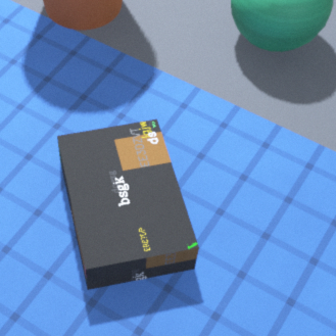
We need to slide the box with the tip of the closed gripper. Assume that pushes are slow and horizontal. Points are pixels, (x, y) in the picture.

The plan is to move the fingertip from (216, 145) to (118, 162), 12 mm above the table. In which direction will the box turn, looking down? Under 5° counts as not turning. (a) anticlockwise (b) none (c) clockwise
a
